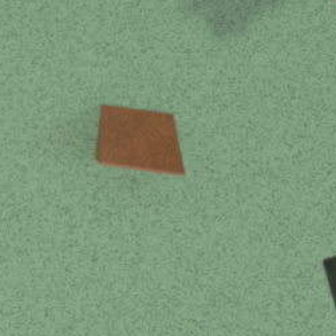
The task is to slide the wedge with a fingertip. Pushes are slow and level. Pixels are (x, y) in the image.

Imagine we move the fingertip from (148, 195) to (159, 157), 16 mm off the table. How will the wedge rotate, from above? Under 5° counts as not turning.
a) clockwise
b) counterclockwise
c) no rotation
b

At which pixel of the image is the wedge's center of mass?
(136, 145)

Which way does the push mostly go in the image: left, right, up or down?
up
